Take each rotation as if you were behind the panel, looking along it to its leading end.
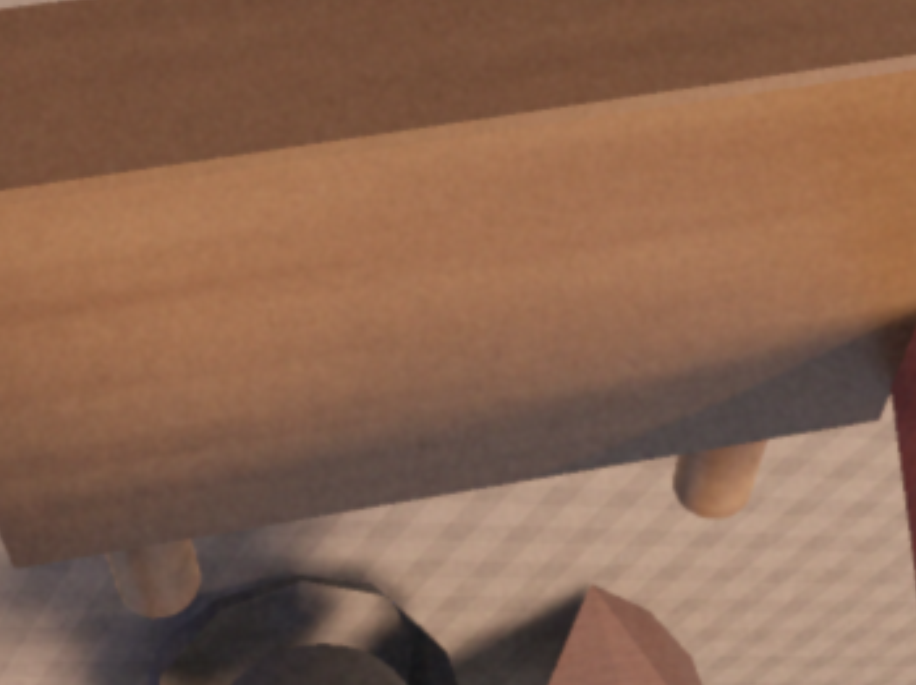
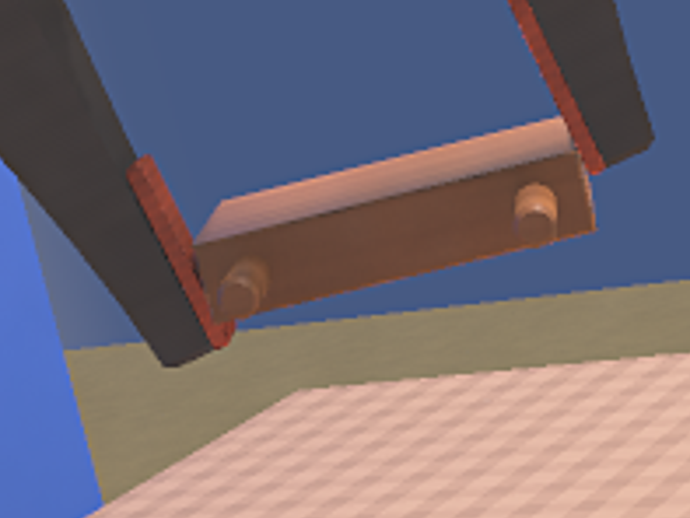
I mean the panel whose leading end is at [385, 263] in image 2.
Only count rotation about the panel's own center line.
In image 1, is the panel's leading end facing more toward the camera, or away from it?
away
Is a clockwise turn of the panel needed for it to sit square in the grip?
yes
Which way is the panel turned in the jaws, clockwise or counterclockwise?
counterclockwise
